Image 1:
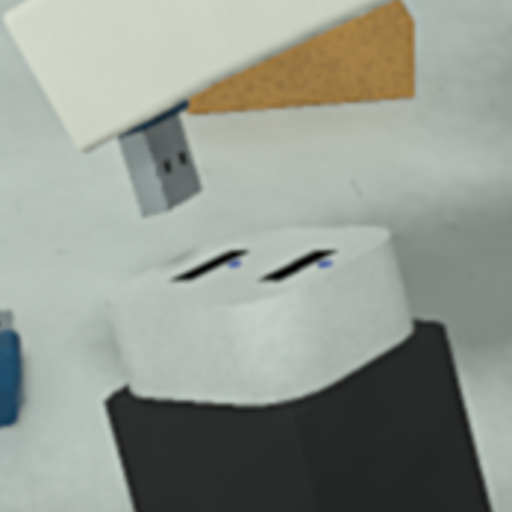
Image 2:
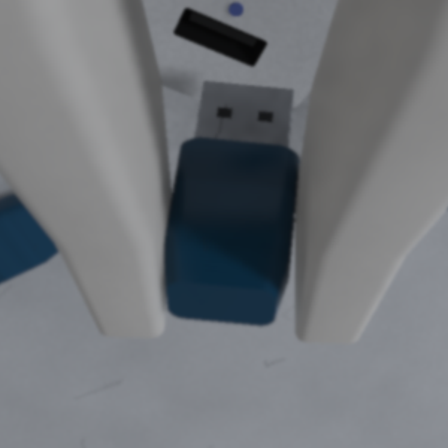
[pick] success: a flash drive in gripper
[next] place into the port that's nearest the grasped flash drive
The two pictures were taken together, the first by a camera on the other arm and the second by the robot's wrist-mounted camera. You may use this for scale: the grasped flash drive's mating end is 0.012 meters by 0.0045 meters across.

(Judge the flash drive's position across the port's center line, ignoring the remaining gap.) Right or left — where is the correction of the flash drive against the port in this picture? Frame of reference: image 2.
Left
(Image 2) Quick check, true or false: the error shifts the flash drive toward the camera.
False
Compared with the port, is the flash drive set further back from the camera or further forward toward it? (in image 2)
Further back
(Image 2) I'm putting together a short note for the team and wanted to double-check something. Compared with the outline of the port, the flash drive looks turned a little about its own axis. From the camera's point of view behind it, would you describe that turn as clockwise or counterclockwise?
Counterclockwise
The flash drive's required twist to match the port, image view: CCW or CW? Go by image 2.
CW
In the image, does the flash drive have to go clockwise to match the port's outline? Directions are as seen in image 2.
Yes.
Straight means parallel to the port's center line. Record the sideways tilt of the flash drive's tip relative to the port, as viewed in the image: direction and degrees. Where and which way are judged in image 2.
Right, 3°
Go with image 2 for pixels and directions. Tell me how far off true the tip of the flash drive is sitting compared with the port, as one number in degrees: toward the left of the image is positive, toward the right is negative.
-3°
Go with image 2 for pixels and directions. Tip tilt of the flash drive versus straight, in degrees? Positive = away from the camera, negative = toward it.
-4°
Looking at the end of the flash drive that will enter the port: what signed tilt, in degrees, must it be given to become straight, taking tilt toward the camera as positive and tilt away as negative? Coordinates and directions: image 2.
-4°
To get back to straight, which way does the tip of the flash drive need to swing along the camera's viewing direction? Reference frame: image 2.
Away from the camera
